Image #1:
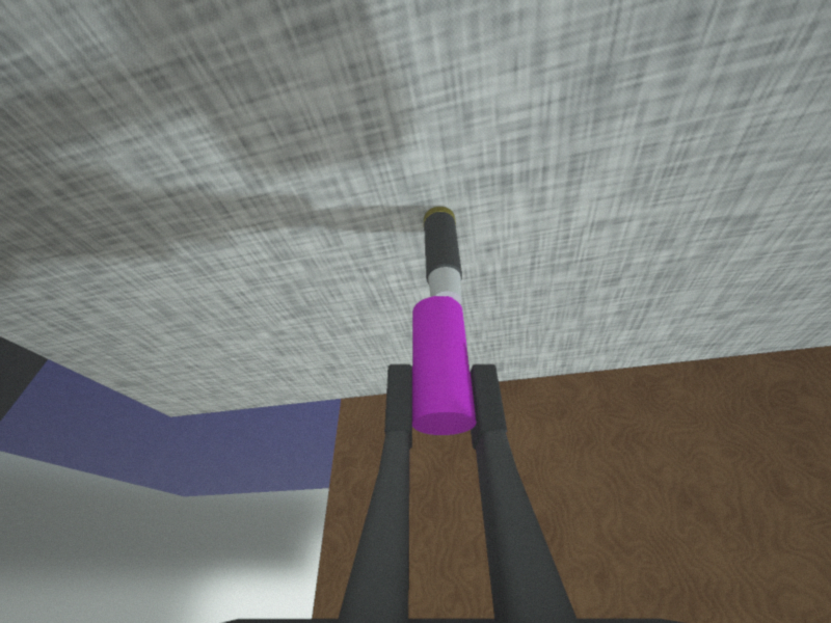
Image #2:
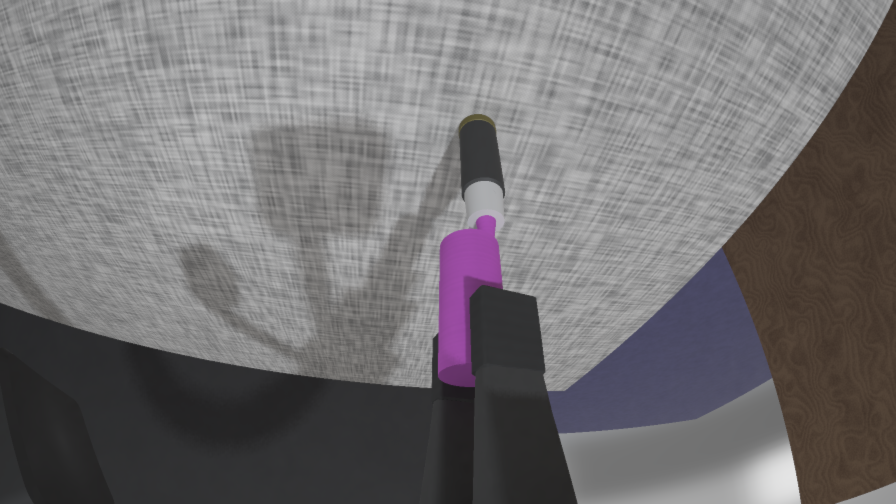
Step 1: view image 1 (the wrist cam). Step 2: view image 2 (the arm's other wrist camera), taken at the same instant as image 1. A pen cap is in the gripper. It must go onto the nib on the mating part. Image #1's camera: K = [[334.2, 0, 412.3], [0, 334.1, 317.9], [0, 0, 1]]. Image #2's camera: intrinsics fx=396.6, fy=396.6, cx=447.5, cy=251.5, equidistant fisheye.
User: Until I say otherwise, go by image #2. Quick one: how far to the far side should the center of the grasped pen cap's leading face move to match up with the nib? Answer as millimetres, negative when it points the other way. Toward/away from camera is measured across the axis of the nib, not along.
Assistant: -1.4
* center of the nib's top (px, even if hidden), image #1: (447, 318)
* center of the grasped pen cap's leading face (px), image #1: (437, 311)
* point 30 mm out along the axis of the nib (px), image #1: (456, 410)
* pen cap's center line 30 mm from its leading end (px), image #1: (442, 405)
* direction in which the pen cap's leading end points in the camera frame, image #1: [0.00, -0.79, 0.61]
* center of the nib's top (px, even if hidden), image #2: (487, 242)
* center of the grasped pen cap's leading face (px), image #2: (469, 247)
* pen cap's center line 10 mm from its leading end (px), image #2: (470, 279)
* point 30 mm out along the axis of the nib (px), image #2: (495, 350)
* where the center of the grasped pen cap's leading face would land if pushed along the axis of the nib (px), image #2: (469, 246)
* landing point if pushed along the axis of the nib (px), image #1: (437, 311)
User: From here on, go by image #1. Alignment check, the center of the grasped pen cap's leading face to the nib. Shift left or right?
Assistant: right
